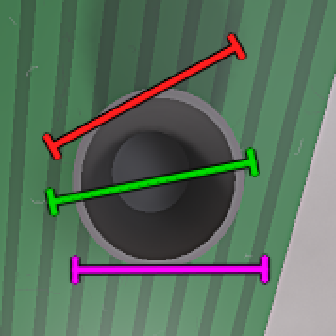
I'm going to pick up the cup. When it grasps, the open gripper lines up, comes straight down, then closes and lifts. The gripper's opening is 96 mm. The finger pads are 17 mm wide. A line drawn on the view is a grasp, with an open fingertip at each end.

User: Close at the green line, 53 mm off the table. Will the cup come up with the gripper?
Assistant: Yes
